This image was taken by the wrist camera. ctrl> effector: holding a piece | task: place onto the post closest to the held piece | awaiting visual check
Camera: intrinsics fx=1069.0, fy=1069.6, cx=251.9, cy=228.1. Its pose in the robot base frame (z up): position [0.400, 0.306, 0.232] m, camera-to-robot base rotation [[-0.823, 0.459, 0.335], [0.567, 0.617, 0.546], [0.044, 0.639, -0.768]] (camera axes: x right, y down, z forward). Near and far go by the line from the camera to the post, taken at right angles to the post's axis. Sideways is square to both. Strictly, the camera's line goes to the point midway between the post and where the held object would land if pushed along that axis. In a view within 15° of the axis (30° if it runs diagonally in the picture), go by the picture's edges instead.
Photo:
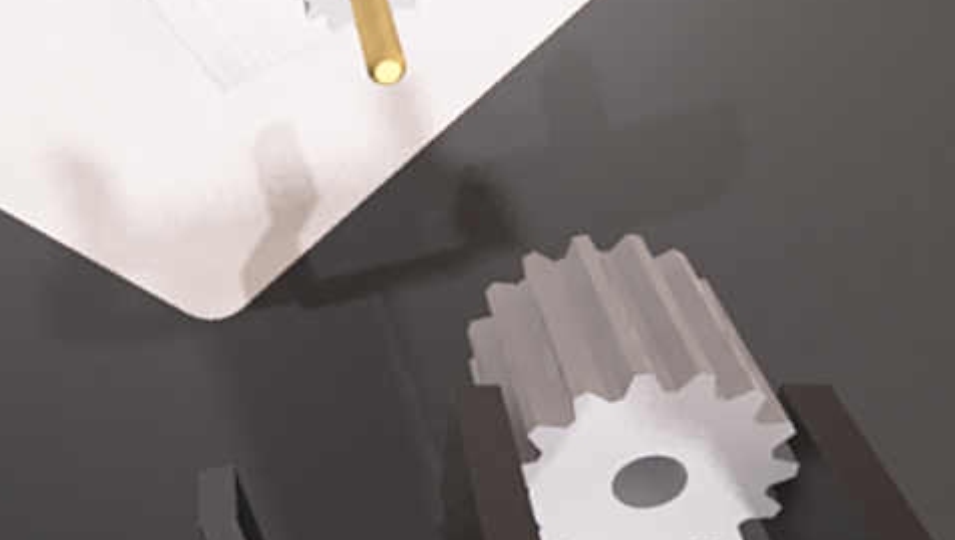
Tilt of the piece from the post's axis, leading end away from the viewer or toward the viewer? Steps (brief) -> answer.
If it were straight, the piece would be seen about 49° from end-on
It's seen about 41° from end-on
Its rear end leans 49 - 41 = 8° toward the viewer, so its leading end points away from the viewer
Final answer: Away

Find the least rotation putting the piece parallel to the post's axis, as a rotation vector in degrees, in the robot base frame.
[-8, 1, 0]

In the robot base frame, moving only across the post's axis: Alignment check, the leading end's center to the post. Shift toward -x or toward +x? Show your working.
Move to the right ≈ -14.2 mm, along [-0.97, 0.22, 0.00]
Move away from the viewer ≈ -2.7 mm, along [0.22, 0.97, 0.00]
x: -14.2 × -0.97 + -2.7 × 0.22 = 13.2 mm
Final answer: +x

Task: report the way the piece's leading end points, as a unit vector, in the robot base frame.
[0.03, 0.13, -0.99]

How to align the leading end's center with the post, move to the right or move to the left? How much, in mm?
14.2 mm left

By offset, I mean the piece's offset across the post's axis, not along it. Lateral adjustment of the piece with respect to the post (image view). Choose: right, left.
Left
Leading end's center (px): (589, 334)
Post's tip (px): (388, 72)
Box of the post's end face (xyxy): [375, 61, 400, 82]
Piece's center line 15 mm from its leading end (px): (626, 424)
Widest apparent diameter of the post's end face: 25 px
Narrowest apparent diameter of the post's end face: 21 px
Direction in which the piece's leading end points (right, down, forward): [0.01, -0.54, 0.84]
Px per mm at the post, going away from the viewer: 5.2
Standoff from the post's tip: 62.6 mm
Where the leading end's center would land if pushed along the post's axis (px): (477, 55)
